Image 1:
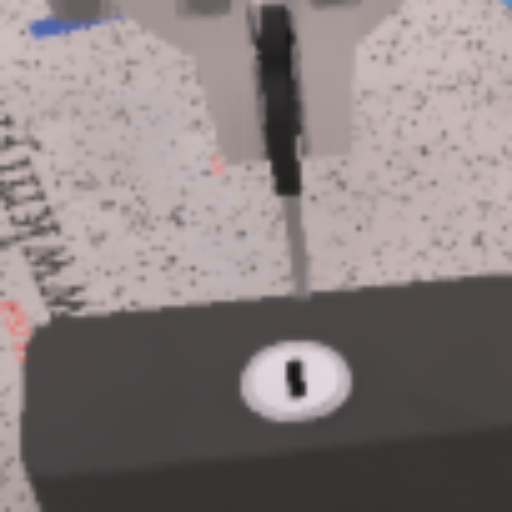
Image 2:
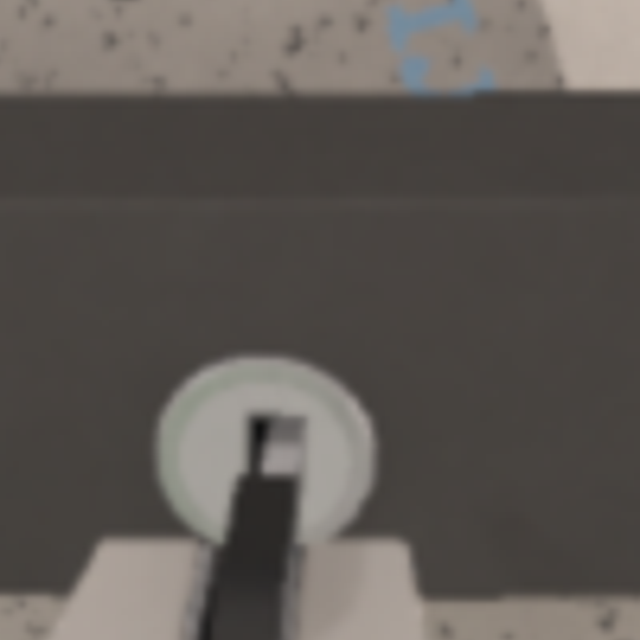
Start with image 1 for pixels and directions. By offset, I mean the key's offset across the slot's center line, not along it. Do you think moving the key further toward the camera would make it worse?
No
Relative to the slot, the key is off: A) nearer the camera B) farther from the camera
B
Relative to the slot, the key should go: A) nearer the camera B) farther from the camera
A
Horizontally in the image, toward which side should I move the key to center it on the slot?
The left.
